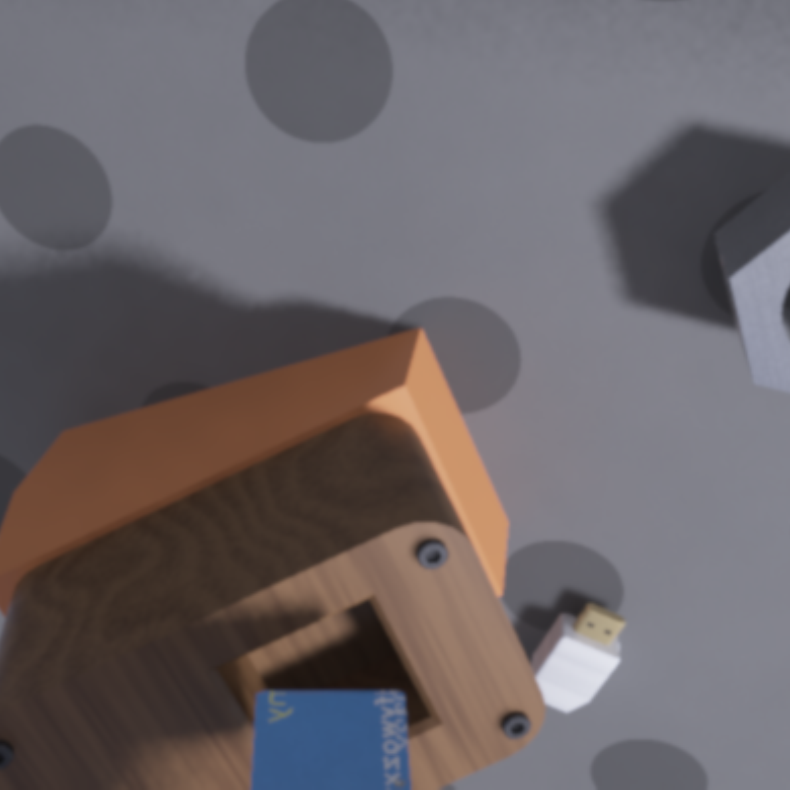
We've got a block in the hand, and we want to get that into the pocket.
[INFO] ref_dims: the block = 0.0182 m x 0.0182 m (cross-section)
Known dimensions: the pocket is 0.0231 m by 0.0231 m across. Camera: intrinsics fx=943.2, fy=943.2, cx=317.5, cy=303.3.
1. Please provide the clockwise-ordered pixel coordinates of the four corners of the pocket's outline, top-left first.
(216, 674), (370, 602), (433, 722), (288, 788)

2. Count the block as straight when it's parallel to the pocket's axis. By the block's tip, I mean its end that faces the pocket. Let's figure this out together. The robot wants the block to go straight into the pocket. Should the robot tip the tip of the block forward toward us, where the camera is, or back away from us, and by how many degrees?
Back away from us, 17 degrees.

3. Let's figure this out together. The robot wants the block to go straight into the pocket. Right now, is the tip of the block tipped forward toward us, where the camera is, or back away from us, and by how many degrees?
Forward toward us, 17 degrees.

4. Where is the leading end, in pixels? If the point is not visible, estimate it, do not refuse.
(330, 725)

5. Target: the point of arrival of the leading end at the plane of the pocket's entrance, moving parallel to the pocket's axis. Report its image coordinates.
(322, 679)

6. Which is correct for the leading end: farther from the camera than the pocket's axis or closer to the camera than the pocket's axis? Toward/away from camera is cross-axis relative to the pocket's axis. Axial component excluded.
Closer

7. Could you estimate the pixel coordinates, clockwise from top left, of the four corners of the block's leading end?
(265, 691), (395, 690), (391, 757), (270, 757)

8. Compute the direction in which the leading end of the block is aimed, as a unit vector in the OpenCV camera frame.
[0.00, -0.60, 0.80]

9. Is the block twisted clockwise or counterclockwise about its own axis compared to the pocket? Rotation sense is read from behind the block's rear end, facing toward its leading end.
Clockwise

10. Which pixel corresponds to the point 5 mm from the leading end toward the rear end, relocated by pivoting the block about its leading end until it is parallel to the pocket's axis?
(335, 755)

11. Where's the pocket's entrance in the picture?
(327, 698)

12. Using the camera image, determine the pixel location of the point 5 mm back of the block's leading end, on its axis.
(330, 763)
